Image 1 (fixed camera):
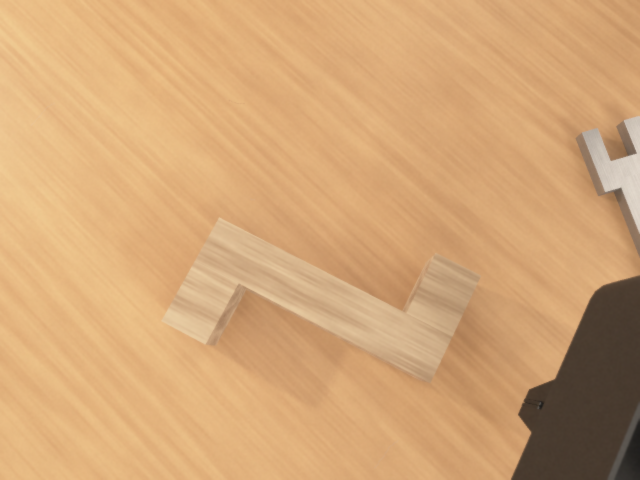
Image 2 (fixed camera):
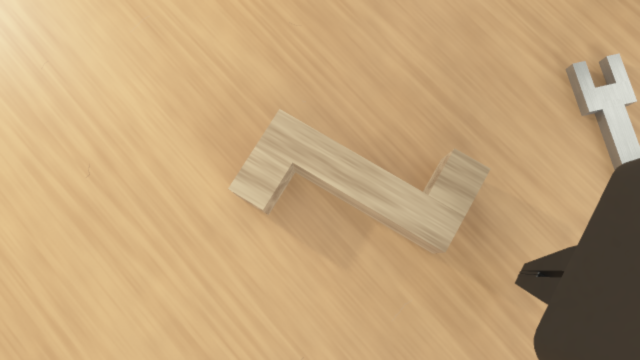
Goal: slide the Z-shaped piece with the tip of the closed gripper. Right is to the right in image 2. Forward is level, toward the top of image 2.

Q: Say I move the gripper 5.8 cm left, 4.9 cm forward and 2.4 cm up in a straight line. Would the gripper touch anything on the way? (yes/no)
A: no
